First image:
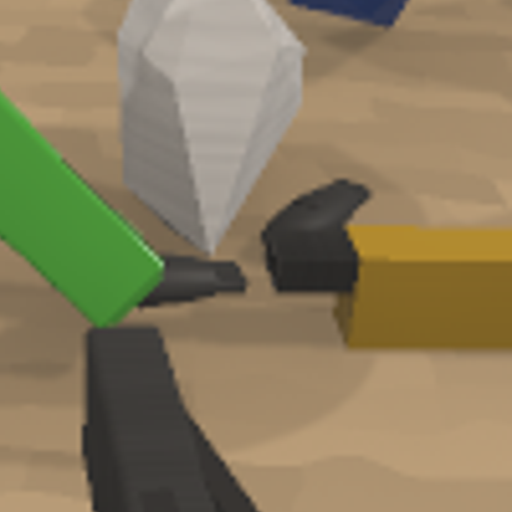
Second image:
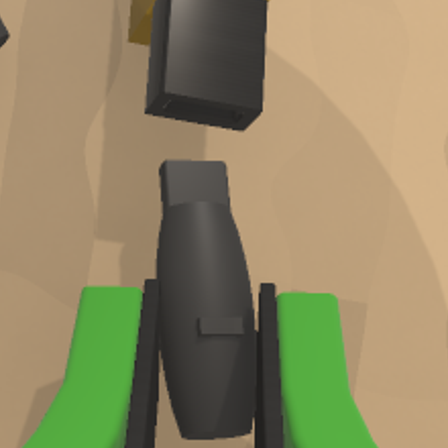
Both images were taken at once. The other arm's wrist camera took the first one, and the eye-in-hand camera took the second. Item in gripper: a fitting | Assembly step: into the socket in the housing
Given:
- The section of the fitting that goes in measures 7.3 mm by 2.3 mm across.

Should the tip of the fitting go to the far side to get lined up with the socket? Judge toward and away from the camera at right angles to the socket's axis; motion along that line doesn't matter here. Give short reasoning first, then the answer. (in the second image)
The second image: tip at [192, 164], socket at [203, 112]
The first image: tip at [240, 277], socket at [271, 259]
Let g be the gap along the axis, d the offset away from the second image's camera, and s the offset to the right in the second image
s ≈ -0.8 mm
In the second image it looks 5.7 mm out along the axis: 0.92 g + 0.39 d = 5.7
In the first image it looks 2.9 mm across the axis (down is positive): 0.98 d + 0.21 s = 2.9
Solving: g = 4.9 mm, d = 3.1 mm
=> no
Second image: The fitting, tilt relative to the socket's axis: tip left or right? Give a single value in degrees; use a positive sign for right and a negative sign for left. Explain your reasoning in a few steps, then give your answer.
Tip at [192, 164]
20 mm back along its center line: [208, 343]
If it were straight, that would be at [180, 342]
The difference has a component of 27.5 px right
At about 9.59 px/mm, that's 27.5 / 9.59 = 2.9 mm
Its tail end leans asin(2.9 / 20) = 8° that way, so its tip points left
=> -8
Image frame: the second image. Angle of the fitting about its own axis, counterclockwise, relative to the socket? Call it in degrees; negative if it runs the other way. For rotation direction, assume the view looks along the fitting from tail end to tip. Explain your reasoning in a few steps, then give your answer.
Across its tip, its midline runs from [160, 163] to [223, 165]
Matched to the socket, that would run from [160, 163] to [223, 165]
So it's rolled about 0°
=> 0
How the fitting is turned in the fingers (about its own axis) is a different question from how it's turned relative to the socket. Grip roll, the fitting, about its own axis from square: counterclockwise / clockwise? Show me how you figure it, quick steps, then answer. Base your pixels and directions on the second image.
Across its tip, its midline runs from [160, 163] to [223, 165]
Square in the fingers, that would run from [159, 166] to [225, 161]
So it's rolled about 18° clockwise
=> clockwise
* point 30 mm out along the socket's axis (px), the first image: [91, 257]
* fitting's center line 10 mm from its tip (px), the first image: [183, 278]
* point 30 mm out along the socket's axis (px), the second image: [186, 386]
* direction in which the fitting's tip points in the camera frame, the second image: [-0.09, -0.94, 0.34]
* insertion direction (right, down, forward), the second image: [0.05, -0.93, 0.36]
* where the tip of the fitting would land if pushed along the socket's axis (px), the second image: [195, 123]
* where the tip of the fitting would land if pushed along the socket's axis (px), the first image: [269, 277]
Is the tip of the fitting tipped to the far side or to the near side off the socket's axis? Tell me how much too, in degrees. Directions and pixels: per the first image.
far side, 8 degrees
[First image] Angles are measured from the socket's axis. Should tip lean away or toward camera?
toward
